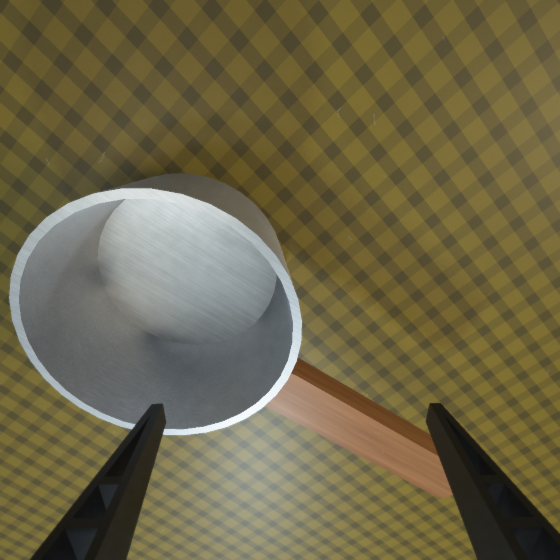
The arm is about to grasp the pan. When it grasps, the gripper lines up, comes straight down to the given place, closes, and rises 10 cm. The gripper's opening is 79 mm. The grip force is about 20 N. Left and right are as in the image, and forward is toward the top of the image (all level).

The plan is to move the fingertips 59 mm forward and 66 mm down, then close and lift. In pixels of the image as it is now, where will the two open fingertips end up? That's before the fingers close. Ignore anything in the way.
(189, 169) and (394, 169)

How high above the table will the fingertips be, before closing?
36 mm

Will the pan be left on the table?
Yes
